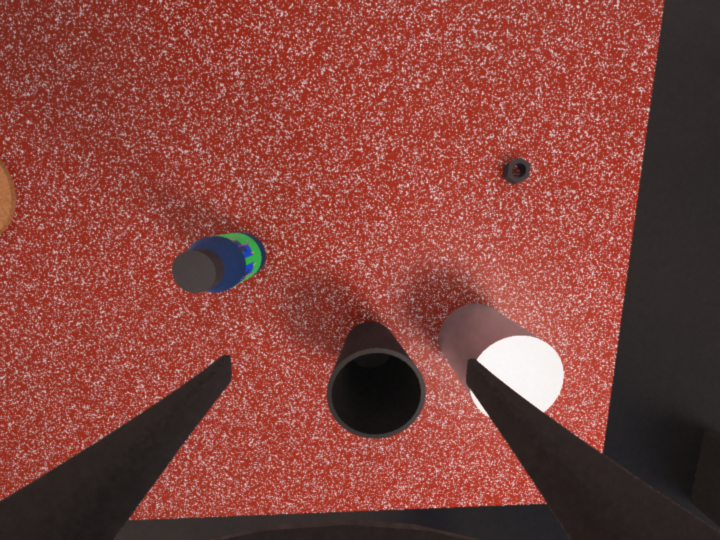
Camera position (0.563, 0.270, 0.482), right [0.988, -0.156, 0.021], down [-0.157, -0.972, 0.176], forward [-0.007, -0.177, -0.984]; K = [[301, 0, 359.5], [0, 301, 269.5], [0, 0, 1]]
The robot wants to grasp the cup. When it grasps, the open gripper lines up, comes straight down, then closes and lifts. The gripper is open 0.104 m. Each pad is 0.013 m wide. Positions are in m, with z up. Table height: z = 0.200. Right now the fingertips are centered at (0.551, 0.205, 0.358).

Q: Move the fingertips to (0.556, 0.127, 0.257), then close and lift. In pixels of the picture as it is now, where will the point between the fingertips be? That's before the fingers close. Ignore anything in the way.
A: (373, 392)

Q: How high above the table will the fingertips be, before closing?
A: 0.057 m

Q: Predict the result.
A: It's held firmly, and lifts cleanly.

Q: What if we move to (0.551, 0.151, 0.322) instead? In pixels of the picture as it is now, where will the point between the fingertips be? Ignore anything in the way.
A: (365, 421)

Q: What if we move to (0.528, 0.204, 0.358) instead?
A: (300, 378)

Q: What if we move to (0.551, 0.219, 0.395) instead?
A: (343, 386)

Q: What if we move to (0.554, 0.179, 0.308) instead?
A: (364, 364)
